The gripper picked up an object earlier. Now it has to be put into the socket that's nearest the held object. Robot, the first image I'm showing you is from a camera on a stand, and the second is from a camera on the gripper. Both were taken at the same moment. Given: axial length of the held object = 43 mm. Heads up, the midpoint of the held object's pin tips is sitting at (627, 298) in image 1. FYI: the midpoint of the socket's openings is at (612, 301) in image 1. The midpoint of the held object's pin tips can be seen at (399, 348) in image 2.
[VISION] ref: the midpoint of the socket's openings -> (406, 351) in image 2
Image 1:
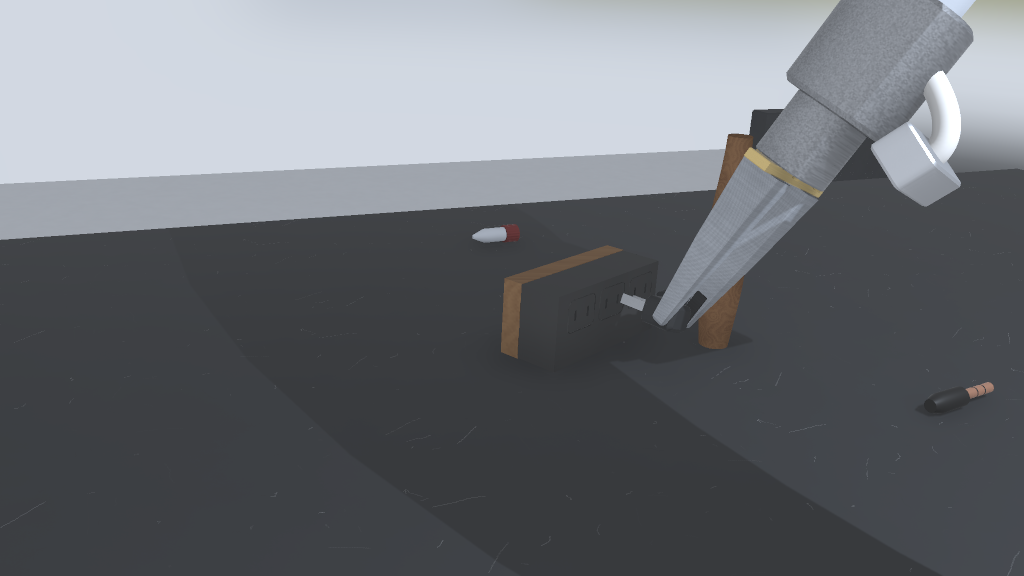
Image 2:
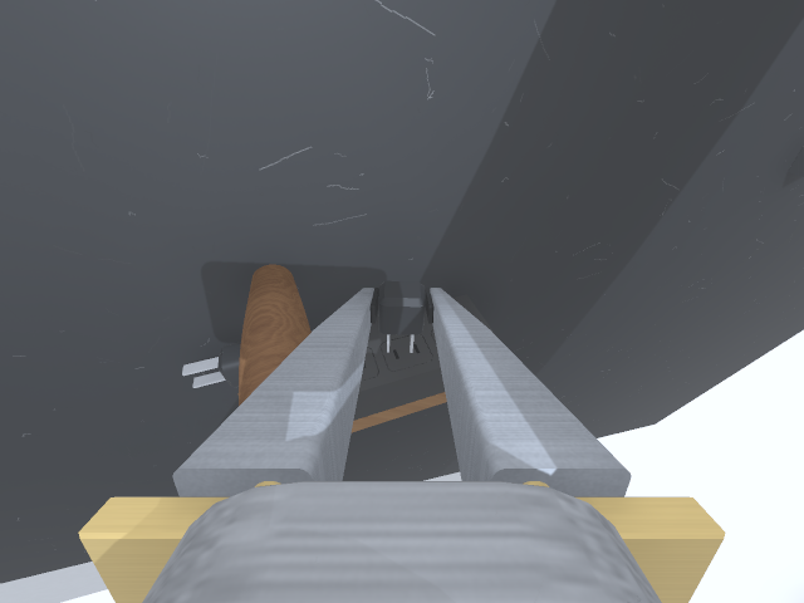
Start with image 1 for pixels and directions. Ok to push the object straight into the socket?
No. Tilt the object's rear end 3° toward the top of the picture, pivoting on its tip. Twist it 19° counterclockwise, as seen from its rear end. Move the object 4.6 mm toward the bottom of the picture and 3.6 mm to the near side. Then push it straight in.
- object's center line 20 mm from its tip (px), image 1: (652, 308)
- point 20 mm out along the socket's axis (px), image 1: (637, 309)
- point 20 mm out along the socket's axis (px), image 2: (407, 329)
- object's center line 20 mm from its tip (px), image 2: (400, 323)
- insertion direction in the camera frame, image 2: [-0.02, 0.72, 0.70]
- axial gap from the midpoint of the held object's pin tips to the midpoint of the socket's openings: 8.1 mm
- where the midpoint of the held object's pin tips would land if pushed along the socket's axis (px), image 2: (399, 357)
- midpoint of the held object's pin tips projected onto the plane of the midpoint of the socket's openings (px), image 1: (616, 295)

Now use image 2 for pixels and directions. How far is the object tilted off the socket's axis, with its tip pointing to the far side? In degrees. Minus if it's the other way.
-3

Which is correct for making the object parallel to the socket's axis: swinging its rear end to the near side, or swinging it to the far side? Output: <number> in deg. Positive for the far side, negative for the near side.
-3

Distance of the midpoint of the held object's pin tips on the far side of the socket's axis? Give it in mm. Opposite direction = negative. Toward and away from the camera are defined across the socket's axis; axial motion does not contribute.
-4.4
